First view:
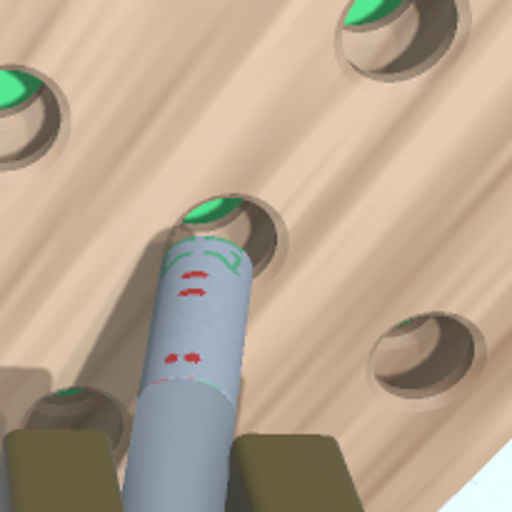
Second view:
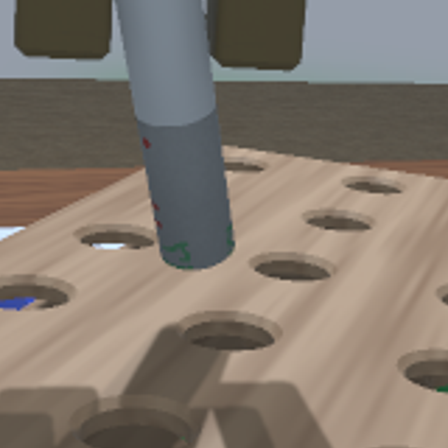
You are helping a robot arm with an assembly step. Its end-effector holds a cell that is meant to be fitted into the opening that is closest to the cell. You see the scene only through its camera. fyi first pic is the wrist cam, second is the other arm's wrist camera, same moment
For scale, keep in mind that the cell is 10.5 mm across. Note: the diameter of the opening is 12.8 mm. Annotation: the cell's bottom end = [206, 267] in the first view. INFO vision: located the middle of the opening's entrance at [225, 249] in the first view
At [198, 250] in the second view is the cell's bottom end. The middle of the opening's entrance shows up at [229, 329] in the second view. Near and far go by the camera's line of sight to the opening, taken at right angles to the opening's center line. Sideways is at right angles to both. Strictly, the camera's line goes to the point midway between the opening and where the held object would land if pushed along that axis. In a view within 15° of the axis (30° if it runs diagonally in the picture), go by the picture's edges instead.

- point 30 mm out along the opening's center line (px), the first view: [274, 387]
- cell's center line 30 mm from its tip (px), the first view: [177, 464]
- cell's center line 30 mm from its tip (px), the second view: [167, 55]
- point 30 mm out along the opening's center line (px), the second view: [244, 121]
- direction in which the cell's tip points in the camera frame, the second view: [0.06, 0.83, 0.56]
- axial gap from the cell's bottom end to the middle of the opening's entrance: 10.6 mm
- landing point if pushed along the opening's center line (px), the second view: [193, 320]
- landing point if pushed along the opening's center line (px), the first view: [192, 223]
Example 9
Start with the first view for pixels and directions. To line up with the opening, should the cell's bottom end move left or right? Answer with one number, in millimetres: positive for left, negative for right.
-2.7
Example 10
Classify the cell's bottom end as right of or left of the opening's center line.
left
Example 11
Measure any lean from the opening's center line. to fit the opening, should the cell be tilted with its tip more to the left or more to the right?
left
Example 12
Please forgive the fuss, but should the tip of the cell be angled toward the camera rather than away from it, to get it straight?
No
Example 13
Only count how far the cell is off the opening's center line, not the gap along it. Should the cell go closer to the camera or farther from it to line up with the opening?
Farther
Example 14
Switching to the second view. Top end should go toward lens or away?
away
